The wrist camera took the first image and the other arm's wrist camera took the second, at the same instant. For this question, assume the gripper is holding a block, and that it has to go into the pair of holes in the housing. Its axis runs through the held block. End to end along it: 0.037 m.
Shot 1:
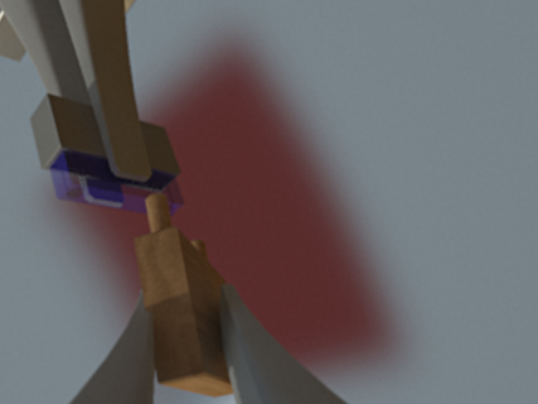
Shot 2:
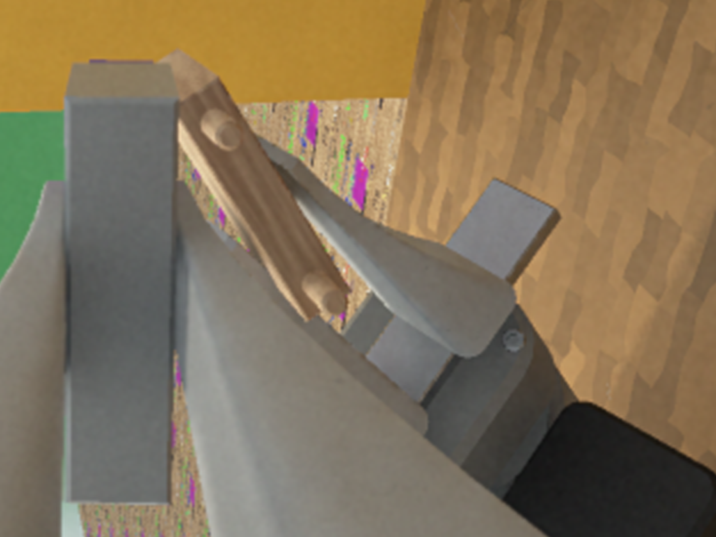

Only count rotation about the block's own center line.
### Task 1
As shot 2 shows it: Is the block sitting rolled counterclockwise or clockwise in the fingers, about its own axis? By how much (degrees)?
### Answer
18° clockwise
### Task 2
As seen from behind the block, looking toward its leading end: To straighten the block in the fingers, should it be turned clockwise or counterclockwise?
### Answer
Clockwise
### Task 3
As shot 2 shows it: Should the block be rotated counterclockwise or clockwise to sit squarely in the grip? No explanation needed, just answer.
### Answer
Counterclockwise
